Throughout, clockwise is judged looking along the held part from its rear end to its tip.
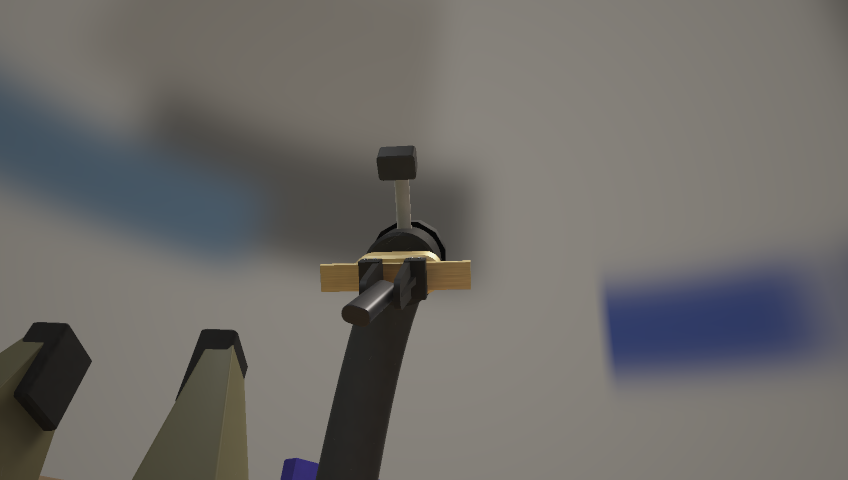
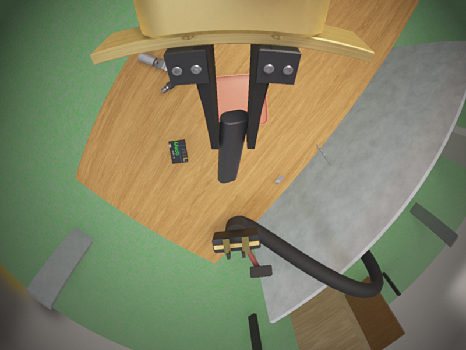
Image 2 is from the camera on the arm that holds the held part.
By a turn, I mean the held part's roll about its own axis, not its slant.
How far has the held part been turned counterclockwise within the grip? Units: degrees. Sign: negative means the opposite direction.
+19
